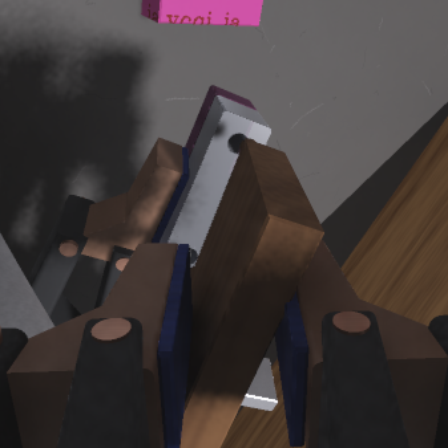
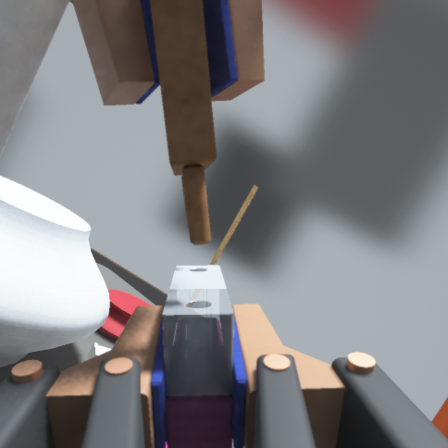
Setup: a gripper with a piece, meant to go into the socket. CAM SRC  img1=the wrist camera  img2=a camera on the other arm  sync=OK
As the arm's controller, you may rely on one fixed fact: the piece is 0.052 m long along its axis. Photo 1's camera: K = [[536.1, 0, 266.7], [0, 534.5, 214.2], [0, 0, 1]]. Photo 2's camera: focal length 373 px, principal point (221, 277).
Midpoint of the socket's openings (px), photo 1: (212, 202)
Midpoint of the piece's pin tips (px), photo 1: (222, 211)
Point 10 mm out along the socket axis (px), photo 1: (216, 220)
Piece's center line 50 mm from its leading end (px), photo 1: (236, 345)
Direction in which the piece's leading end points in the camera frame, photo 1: [-0.12, -0.40, 0.91]
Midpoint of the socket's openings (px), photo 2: (198, 283)
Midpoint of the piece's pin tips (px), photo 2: (197, 234)
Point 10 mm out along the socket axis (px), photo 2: (197, 242)
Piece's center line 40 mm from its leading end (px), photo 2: (177, 50)
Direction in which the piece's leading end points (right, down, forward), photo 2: [0.09, 0.97, 0.23]
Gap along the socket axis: 11 mm
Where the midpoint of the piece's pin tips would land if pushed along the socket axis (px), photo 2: (197, 280)
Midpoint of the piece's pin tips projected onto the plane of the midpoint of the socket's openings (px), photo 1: (216, 192)
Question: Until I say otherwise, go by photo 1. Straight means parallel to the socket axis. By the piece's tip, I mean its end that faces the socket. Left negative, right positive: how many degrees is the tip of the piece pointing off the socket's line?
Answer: 5°
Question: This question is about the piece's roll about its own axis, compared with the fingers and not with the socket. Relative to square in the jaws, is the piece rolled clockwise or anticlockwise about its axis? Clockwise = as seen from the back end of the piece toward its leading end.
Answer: Clockwise
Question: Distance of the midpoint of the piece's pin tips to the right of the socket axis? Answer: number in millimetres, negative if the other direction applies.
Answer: 2
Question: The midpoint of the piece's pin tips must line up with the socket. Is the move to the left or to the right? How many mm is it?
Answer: Left, 2 mm
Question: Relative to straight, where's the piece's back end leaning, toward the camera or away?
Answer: It's leaning toward the camera.
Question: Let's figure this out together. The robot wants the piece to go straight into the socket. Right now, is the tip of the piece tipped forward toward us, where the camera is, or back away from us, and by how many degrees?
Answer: Back away from us, 3 degrees.
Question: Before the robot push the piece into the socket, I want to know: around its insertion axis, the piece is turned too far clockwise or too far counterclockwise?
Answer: Too far counterclockwise
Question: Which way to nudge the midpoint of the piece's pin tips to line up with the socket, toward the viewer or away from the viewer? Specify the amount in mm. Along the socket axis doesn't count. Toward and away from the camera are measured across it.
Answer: Away, 2 mm
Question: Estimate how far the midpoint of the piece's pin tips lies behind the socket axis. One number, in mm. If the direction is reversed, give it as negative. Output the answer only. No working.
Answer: -2
